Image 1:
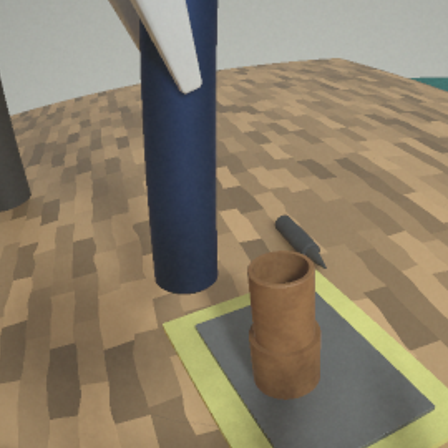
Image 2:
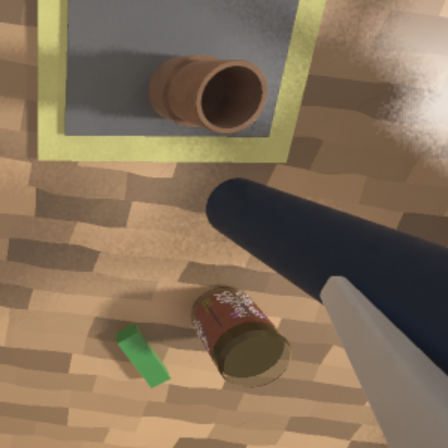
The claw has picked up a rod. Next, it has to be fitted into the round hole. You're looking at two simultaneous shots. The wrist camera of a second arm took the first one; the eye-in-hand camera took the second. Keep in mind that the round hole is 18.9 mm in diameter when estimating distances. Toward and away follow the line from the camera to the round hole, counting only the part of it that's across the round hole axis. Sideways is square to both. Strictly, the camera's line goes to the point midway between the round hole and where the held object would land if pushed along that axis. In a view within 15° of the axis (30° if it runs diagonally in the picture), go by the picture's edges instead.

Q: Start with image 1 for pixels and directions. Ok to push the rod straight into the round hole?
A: Not yet. Swing the rod's rear end 6° to the left and 2° toward the viewer, pivoting on its leading end. Move the rod 30 mm to the right and 14 mm away from the viewer. Then slide it straight in.
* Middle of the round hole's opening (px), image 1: (280, 267)
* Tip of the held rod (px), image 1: (186, 279)
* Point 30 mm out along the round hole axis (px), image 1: (276, 183)
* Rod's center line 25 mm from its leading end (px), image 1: (182, 200)
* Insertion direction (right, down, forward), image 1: [0.05, 0.78, 0.62]
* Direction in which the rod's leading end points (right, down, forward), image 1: [-0.05, 0.81, 0.58]
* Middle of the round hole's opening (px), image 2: (231, 98)
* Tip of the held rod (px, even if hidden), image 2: (233, 205)
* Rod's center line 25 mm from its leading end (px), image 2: (280, 229)
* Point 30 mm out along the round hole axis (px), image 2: (290, 108)
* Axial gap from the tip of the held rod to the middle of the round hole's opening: 9 mm
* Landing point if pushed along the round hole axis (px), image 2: (221, 196)
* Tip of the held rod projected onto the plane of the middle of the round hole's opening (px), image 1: (191, 303)

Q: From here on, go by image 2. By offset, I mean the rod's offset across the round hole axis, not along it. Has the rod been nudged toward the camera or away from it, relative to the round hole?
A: Away from it
